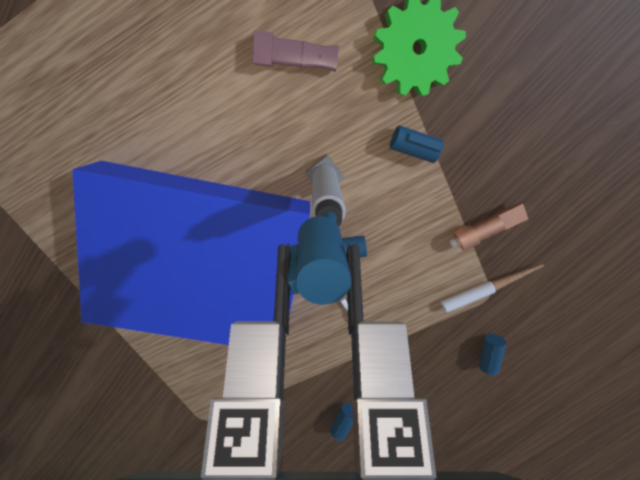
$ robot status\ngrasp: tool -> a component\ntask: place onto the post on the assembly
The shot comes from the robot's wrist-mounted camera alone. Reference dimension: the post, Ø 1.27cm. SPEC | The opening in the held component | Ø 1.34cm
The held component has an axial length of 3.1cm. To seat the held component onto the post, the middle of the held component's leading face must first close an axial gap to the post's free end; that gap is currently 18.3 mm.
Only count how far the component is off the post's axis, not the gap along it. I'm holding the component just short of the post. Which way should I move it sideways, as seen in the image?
Right.
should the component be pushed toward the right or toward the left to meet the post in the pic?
toward the right
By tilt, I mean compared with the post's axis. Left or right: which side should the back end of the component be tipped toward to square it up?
Left
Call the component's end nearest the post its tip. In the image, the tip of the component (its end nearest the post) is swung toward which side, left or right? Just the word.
left
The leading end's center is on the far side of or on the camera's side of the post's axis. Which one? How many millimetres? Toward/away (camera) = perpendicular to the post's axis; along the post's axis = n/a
Camera's side, 2 mm
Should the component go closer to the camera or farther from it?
Farther
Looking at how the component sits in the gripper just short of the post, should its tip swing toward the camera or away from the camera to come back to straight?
Its tip should swing 5° away from the camera.
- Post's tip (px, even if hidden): (329, 223)
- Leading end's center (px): (319, 235)
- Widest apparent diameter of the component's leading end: 43 px
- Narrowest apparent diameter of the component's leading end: 38 px
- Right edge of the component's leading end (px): (340, 233)
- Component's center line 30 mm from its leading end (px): (323, 281)
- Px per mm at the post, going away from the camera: 2.2
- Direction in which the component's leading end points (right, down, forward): [-0.04, -0.45, 0.89]
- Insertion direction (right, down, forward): [-0.01, -0.38, 0.93]
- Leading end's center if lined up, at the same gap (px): (331, 240)
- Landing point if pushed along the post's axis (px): (318, 219)
